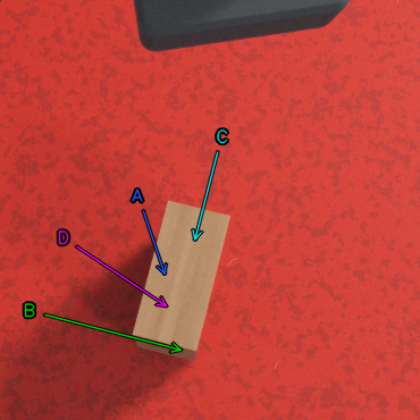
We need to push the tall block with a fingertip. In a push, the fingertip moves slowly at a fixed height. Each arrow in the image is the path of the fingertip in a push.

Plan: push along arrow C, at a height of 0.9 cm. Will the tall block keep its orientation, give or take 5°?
Yes.

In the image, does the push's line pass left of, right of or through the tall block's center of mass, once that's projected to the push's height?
Through it

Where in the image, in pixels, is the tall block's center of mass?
[181, 284]
